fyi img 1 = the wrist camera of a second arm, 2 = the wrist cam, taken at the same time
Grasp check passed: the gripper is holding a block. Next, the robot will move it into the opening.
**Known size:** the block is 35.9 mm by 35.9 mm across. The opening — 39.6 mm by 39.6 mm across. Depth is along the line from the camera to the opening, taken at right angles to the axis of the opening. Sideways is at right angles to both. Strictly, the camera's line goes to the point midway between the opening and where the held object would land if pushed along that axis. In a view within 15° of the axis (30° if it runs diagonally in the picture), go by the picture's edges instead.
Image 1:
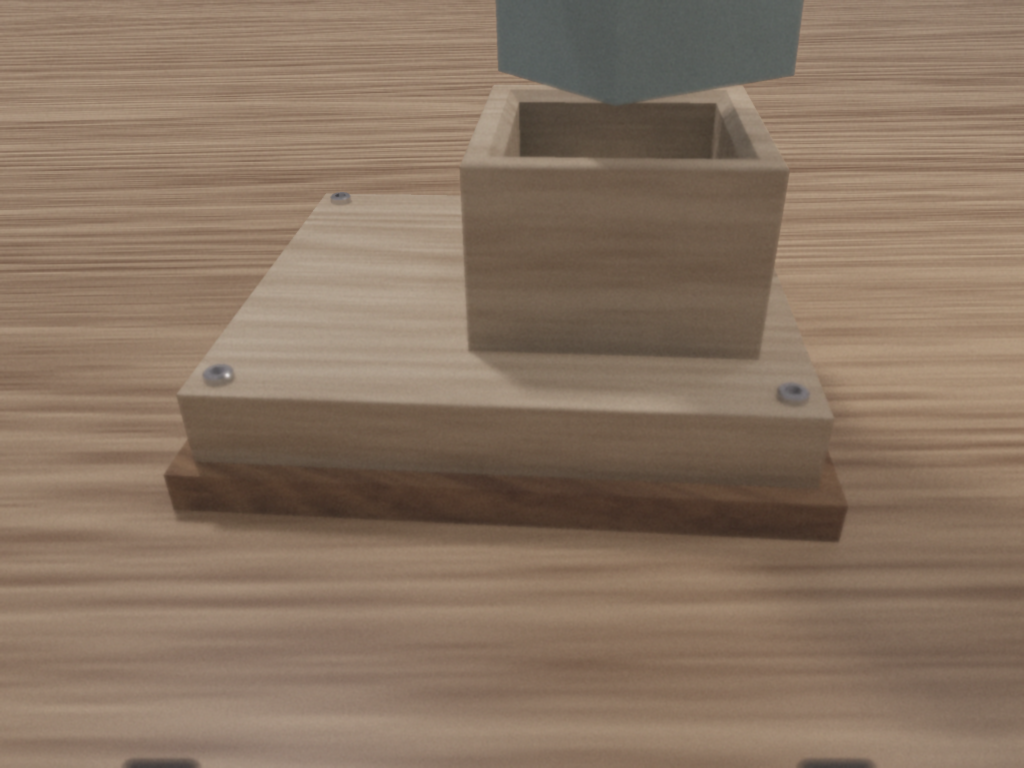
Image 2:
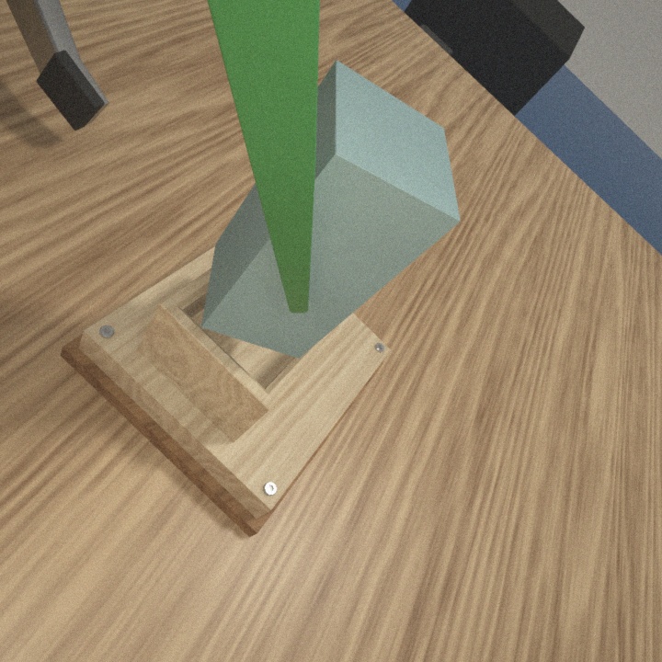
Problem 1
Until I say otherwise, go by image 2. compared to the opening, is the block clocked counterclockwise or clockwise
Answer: counterclockwise
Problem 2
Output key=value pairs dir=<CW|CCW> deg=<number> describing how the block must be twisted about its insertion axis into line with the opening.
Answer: dir=CW deg=34
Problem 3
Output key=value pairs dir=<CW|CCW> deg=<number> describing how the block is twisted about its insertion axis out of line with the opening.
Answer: dir=CCW deg=34
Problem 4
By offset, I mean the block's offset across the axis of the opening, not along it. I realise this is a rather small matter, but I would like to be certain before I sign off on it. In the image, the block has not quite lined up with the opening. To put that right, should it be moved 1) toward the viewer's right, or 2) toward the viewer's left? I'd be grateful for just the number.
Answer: 1
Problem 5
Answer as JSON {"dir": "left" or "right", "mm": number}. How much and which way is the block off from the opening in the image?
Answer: {"dir": "left", "mm": 4.5}
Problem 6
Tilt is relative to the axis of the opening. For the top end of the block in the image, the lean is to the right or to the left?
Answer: right
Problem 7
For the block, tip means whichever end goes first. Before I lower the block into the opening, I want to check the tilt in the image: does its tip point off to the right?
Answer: No
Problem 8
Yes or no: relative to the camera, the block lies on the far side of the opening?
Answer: No
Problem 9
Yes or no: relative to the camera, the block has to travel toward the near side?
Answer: No
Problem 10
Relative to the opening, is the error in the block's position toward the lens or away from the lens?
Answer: Toward the lens
